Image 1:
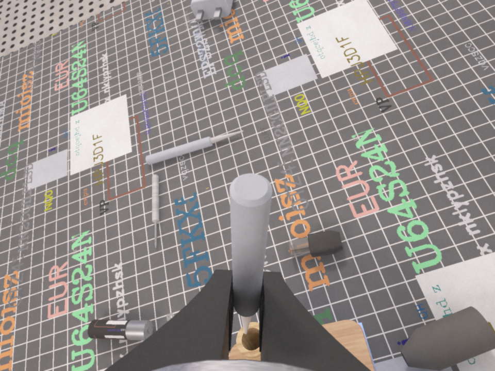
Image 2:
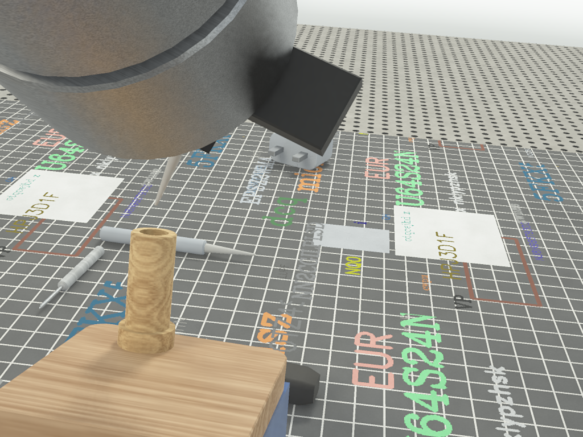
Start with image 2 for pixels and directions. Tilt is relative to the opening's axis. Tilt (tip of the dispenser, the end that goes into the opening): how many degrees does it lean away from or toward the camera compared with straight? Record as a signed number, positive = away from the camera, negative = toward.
9.1°

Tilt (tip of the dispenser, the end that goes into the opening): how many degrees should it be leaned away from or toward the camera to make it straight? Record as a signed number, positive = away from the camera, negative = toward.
-9.1°

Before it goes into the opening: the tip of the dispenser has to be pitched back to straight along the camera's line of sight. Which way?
Toward the lens

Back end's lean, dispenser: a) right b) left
a

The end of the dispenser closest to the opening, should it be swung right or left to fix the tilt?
It should be swung right.
